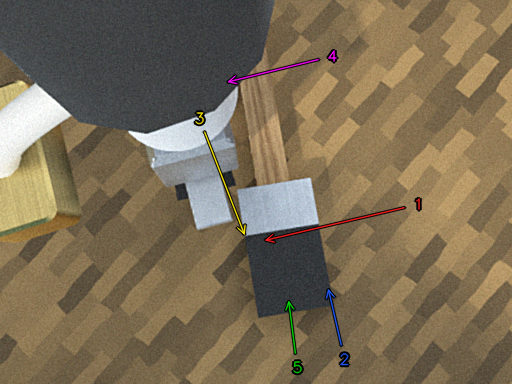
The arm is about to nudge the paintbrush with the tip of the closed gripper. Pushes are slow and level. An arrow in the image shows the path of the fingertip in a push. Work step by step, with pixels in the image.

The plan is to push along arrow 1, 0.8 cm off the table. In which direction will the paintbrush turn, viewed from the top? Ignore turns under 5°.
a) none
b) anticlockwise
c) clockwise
Center of mass: [272, 179]
Path: [404, 207] to [266, 240]
Looking along the push, its line passes 3.3 cm left of the center of mass.
Pushing on the left turns it clockwise.
Answer: c
